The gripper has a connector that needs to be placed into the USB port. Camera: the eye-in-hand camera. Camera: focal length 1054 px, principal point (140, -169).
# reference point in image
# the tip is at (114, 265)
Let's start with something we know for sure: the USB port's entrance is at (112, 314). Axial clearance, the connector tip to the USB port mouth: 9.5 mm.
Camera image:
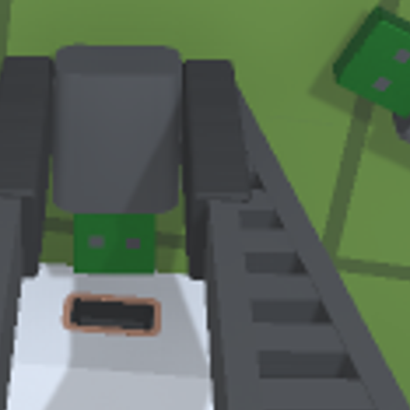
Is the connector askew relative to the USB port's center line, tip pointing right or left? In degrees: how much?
Right, 1.8°
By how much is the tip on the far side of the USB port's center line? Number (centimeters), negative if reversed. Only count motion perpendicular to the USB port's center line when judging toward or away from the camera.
-0.01
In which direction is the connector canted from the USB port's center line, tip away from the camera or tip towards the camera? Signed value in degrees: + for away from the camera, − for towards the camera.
-4.7
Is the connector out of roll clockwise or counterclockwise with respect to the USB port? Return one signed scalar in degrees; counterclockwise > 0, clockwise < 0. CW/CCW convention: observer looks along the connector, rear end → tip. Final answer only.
2.9
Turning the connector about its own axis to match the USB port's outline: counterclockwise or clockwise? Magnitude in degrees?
Clockwise, 2.9°
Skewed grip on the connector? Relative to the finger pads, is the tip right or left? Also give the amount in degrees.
0.0°
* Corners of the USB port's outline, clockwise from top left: (72, 298), (154, 304), (153, 331), (68, 324)
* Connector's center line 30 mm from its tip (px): (117, 85)
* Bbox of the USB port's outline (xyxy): [68, 298, 154, 331]
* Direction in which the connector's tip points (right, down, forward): [-0.02, 0.96, 0.27]
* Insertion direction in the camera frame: [-0.05, 0.93, 0.35]
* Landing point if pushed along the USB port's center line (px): (111, 314)
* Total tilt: 5.1°
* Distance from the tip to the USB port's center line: 0.01 cm
